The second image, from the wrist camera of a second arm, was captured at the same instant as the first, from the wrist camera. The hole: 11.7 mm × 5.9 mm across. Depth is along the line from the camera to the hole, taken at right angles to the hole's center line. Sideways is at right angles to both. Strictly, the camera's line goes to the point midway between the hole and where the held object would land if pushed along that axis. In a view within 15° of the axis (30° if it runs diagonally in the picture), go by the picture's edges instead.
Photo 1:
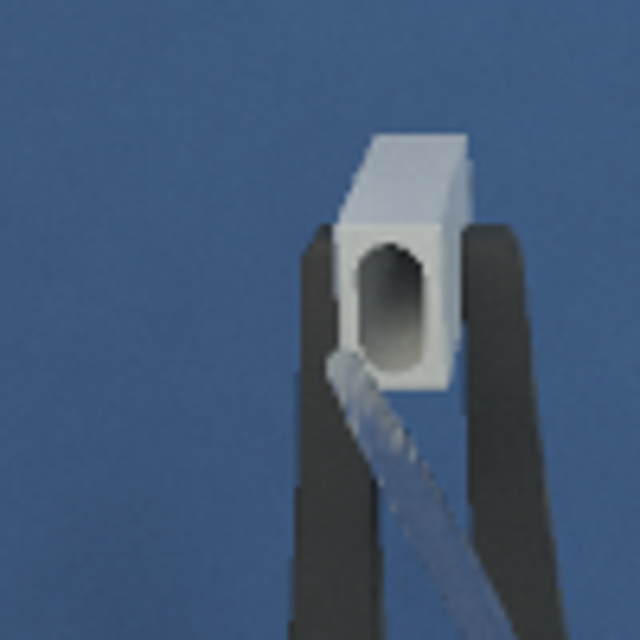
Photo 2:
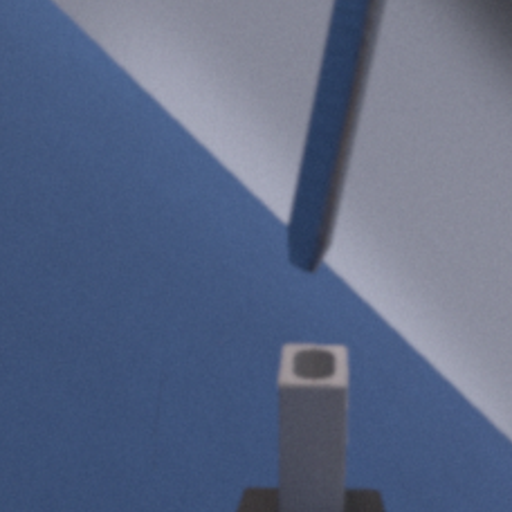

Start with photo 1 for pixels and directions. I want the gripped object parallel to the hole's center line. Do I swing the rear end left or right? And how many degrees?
Left, 9°
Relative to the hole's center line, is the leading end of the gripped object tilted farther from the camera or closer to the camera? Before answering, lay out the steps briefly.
Leading end at (358, 387)
50 mm back along its center line: (438, 540)
If it were straight, that would be at (283, 613)
The difference has a component of 109.6 px closer to the camera
At about 14.27 px/mm, that's 109.6 / 14.27 = 7.7 mm
Its rear end leans asin(7.7 / 50) = 9° that way, so its leading end points farther from the camera
=> Farther
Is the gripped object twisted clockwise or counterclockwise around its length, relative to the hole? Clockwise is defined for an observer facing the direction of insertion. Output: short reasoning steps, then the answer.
Across its leading end, its midline runs from (348, 393) to (367, 381)
Matched to the hole, that would run from (346, 388) to (369, 386)
So it's rolled about 29° counterclockwise
=> Counterclockwise
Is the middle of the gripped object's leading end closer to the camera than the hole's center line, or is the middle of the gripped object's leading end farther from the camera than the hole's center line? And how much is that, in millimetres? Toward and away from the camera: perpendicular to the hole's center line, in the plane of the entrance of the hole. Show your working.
Photo 1: leading end at (358, 387), hole at (391, 309)
Photo 2: leading end at (302, 267), hole at (314, 363)
Let g be the gap along the axis, d the offset away from photo 1's camera, and s the offset to the right in photo 1
s ≈ -0.6 mm
In photo 1 it looks 7.0 mm out along the axis: 0.28 g + 0.96 d = 7.0
In photo 2 it looks 12.4 mm out along the axis: 0.93 g - 0.35 d - 0.13 s = 12.4
Solving: g = 14.4 mm, d = 3.1 mm
=> Farther, 3.1 mm
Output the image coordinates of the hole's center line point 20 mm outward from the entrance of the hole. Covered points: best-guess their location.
(370, 375)
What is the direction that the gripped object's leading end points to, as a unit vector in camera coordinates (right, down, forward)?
[-0.25, -0.29, 0.92]
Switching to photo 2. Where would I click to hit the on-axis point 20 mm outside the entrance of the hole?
(315, 219)
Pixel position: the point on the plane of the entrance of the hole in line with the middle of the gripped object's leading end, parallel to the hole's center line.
(301, 370)
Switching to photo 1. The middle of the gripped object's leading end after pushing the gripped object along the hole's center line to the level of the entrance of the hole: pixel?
(374, 339)
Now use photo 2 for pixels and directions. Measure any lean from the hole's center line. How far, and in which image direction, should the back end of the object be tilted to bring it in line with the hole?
12° to the left
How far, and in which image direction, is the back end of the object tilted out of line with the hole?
12° to the right
